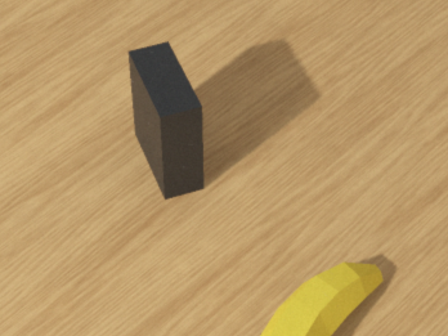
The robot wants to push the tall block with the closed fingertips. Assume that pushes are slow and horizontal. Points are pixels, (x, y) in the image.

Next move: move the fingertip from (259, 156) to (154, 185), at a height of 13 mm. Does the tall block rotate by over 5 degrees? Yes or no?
Yes
